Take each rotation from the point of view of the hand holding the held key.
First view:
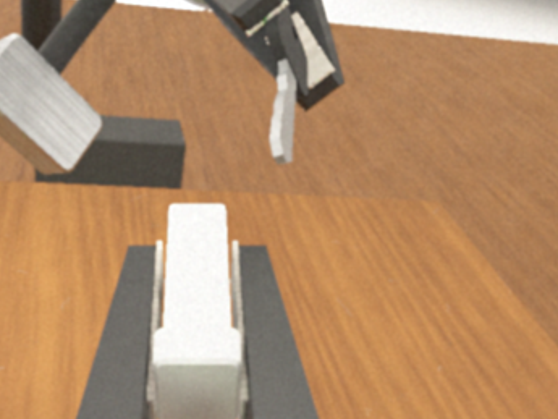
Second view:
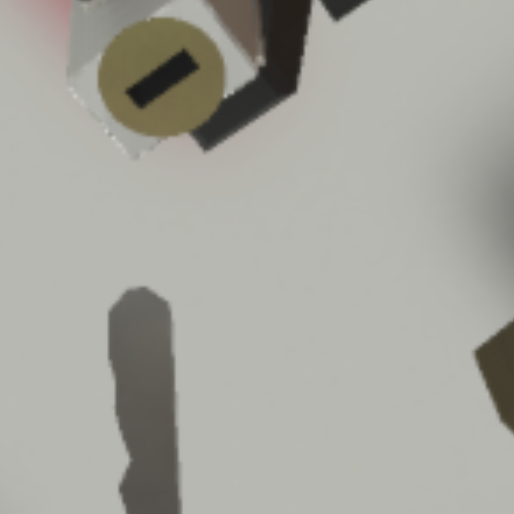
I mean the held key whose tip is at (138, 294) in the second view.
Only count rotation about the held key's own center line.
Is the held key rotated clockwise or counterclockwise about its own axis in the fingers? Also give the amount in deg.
Counterclockwise, 12°
